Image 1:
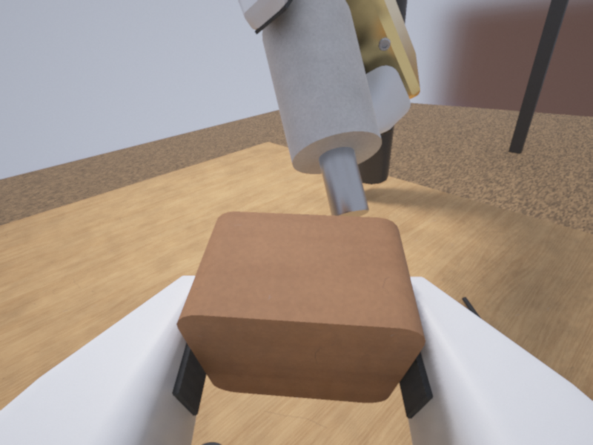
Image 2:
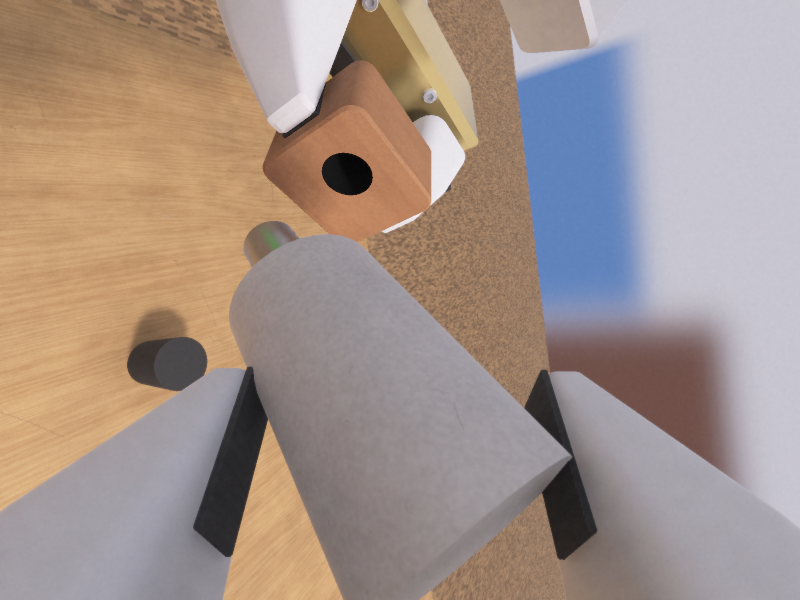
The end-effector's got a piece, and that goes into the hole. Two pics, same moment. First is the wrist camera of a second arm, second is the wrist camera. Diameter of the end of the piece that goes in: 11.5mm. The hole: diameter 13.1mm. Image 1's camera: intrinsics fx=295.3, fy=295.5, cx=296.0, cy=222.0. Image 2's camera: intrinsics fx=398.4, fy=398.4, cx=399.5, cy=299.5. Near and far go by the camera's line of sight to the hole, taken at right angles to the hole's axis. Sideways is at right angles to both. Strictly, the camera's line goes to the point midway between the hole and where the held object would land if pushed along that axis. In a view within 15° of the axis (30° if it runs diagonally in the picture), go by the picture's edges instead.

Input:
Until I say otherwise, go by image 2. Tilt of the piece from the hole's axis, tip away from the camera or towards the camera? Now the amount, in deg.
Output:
20.6° away
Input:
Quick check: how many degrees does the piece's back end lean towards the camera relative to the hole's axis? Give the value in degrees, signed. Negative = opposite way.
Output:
+20.6
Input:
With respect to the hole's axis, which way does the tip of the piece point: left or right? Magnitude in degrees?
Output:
31.0° left
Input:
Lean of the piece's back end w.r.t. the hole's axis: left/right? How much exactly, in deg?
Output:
31.0° right
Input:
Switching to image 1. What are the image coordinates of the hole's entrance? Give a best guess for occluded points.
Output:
(321, 260)
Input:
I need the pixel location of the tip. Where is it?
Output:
(350, 215)
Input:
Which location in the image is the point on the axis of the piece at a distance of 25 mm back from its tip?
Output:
(332, 141)
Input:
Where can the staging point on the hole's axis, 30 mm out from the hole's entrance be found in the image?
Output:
(323, 179)
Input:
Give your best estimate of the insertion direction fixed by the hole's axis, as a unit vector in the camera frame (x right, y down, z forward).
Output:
[-0.08, 0.70, -0.71]
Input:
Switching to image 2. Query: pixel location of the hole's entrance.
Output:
(347, 175)
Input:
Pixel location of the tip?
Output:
(269, 243)
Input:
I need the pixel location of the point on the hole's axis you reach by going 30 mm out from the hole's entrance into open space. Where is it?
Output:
(329, 264)
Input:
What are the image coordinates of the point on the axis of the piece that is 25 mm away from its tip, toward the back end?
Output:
(320, 317)
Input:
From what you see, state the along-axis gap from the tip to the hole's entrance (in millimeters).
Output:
26.2
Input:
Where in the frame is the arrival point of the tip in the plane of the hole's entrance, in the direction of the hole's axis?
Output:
(293, 167)
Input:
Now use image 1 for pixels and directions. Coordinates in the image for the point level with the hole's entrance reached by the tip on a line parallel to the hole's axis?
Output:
(356, 289)
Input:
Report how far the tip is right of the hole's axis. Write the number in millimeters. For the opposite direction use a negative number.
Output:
+7.8
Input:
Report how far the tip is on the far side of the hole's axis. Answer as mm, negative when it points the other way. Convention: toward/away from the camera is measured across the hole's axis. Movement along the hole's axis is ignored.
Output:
+11.1
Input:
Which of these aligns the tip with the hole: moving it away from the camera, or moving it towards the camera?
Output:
towards
